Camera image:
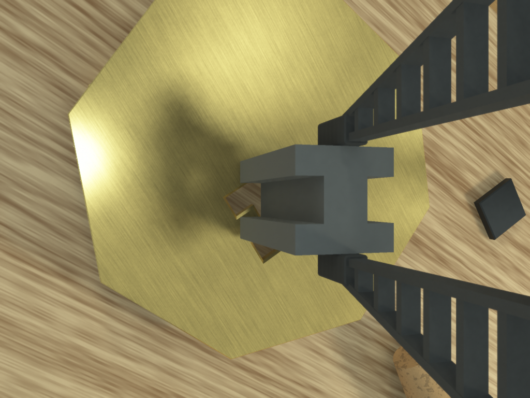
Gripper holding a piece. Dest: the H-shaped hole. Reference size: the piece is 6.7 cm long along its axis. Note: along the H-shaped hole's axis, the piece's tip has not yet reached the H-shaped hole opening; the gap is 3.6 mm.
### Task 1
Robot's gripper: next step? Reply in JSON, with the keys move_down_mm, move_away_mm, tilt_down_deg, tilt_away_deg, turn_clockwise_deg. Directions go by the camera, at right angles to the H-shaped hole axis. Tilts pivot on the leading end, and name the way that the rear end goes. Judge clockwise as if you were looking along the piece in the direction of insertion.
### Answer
{"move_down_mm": 3.9, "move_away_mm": 2.0, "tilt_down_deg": 3, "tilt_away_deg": 5, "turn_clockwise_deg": -33}
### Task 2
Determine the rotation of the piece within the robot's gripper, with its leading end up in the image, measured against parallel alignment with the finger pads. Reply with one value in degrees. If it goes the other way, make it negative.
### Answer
0
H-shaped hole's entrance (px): (275, 209)
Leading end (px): (276, 199)
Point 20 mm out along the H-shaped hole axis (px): (294, 213)
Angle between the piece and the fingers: 0°
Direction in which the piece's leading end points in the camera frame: [-0.29, 0.00, 0.96]
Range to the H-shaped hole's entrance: 21.8 cm
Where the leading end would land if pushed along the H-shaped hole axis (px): (273, 199)
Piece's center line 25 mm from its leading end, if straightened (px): (301, 205)
